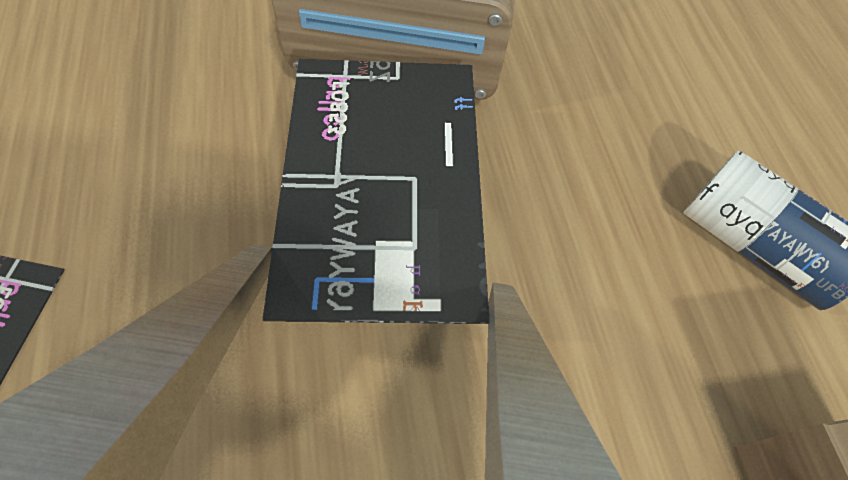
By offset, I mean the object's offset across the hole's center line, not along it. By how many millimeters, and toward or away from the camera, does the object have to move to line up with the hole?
1.2 mm toward the camera.
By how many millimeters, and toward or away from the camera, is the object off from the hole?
1.2 mm away from the camera.
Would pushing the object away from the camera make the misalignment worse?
Yes
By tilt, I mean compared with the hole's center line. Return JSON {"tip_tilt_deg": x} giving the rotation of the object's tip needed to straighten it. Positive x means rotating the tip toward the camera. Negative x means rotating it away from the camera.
{"tip_tilt_deg": 2}
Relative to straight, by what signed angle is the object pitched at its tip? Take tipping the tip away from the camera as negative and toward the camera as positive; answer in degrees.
-2°
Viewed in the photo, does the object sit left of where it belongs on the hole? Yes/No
No
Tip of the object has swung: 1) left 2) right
1
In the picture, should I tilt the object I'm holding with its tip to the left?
No
